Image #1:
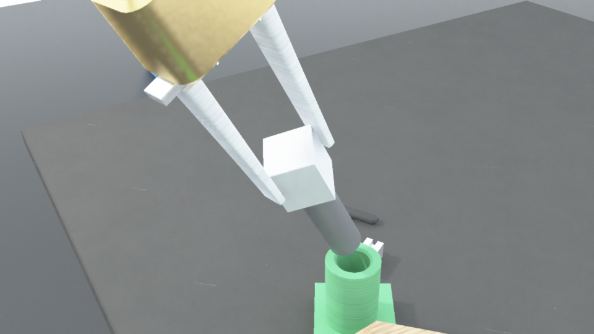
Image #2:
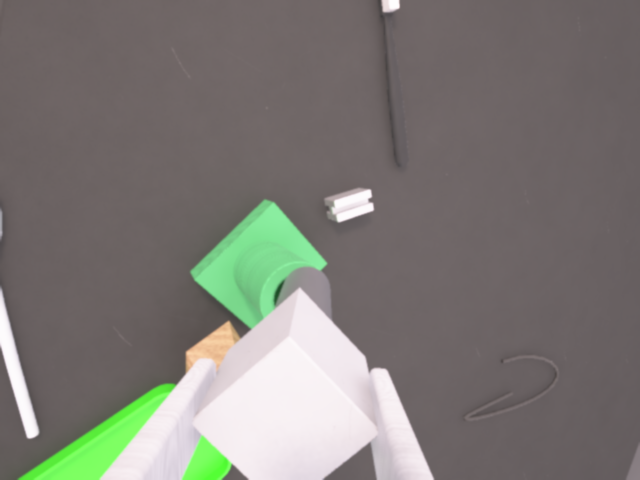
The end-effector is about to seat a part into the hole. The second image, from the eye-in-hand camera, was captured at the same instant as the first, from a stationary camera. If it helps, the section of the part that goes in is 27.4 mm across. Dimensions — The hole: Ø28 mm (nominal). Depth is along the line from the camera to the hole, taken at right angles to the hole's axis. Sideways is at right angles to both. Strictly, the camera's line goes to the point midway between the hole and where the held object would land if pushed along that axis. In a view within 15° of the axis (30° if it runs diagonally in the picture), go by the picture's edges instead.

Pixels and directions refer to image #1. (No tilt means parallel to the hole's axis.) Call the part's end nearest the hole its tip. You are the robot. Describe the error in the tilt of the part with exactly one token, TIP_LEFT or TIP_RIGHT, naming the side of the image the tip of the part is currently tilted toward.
TIP_RIGHT
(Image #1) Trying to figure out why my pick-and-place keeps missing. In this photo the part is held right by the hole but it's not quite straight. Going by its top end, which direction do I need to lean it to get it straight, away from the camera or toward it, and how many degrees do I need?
Away from the camera, 20.3°
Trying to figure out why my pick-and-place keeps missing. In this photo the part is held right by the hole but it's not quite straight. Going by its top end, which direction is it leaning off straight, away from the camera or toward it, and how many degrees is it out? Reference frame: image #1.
Toward the camera, 20.3°
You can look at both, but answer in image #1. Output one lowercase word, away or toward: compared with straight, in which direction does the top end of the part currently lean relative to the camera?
toward
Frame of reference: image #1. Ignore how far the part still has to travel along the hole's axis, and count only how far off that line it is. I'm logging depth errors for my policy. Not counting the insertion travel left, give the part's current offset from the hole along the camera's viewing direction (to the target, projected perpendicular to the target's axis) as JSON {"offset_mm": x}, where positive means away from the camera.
{"offset_mm": 7.0}
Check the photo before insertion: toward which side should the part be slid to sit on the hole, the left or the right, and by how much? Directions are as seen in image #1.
The right, 7.2 mm
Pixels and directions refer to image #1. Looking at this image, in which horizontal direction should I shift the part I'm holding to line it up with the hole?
To the right.
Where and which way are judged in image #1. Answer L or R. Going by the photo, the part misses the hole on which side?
L
